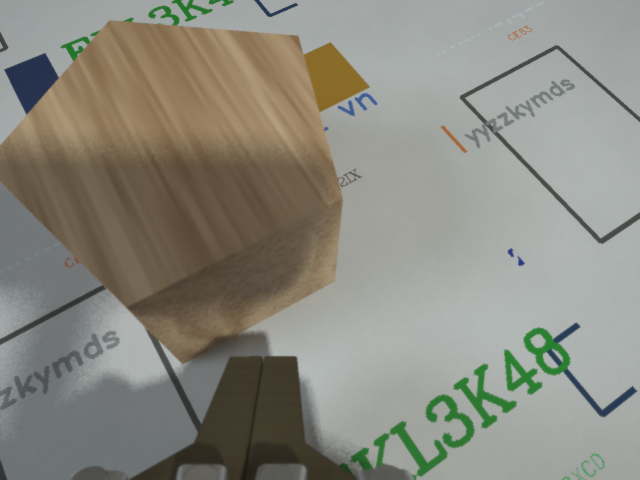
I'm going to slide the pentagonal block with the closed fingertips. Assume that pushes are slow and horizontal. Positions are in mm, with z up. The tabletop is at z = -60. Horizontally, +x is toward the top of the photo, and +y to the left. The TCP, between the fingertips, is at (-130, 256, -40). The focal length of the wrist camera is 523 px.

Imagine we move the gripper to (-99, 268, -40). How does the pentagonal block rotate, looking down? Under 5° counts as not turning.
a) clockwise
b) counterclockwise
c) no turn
c
